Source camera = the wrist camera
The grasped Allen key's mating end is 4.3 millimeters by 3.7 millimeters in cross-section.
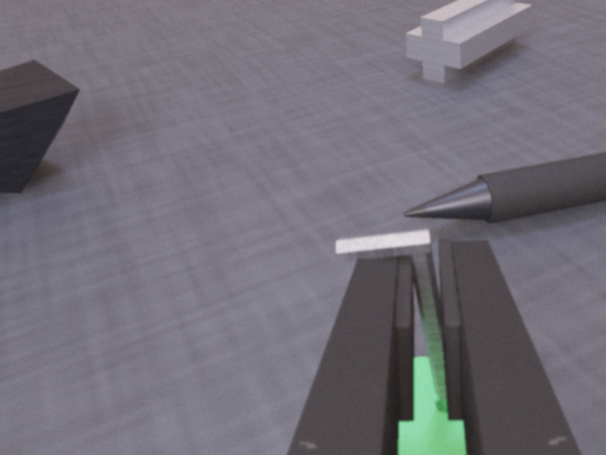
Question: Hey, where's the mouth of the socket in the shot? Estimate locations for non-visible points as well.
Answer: (446, 403)
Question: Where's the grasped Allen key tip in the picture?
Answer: (445, 392)
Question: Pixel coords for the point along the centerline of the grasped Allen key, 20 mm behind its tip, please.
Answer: (433, 324)
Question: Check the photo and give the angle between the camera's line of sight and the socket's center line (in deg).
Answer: 42
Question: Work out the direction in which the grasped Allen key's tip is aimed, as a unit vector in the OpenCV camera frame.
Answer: [0.15, 0.85, 0.50]
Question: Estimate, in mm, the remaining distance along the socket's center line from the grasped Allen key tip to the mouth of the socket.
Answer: 3 mm
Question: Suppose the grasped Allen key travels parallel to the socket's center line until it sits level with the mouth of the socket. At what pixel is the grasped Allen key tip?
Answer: (445, 403)
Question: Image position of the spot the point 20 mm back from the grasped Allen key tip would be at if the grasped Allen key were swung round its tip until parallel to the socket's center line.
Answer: (442, 316)
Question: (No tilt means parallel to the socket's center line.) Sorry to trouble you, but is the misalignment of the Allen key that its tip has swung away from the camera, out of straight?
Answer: Yes
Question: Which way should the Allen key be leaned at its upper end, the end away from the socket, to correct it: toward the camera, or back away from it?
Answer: Back away from it
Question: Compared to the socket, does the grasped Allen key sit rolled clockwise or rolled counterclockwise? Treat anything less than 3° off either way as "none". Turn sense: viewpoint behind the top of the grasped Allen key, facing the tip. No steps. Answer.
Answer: counterclockwise
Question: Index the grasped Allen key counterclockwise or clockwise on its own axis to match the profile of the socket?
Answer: clockwise
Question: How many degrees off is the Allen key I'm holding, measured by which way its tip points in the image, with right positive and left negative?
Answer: 6°
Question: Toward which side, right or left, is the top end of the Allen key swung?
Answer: left
